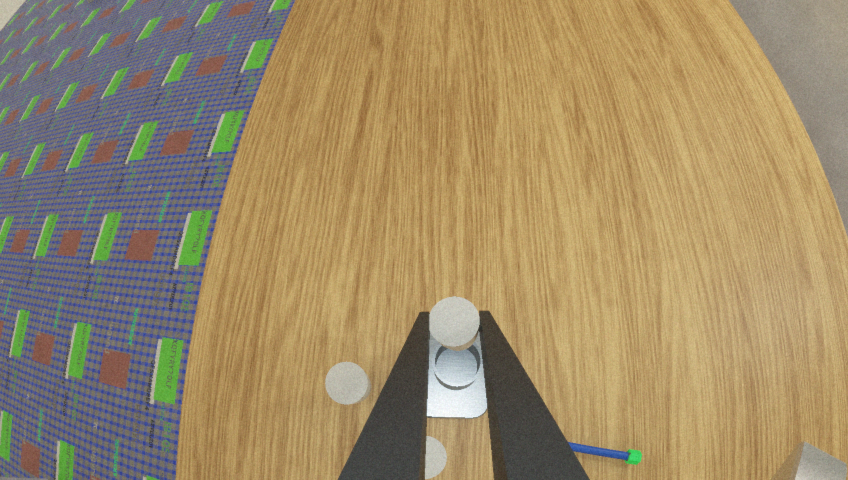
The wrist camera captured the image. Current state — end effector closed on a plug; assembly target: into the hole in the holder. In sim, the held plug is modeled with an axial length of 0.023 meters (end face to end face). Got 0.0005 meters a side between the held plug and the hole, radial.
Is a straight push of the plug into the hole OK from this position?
Not yet. Tilt the plug's upper end 6 degrees to the right, pivoting on its lower end. Shift the plug 14.0 mm toward the bottom of the picture. Then guide it straight in.
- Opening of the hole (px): [457, 360]
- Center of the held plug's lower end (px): [458, 332]
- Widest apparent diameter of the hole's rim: 45 px
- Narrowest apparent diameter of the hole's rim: 44 px
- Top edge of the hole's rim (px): [457, 338]
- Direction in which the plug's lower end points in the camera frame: [0.16, 0.42, 0.89]
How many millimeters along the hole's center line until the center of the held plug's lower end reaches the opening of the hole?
Can't tell exactly when looking along the axis: roughly 0 to 18 mm. A side view would help.
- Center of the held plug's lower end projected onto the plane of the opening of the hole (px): [458, 333]
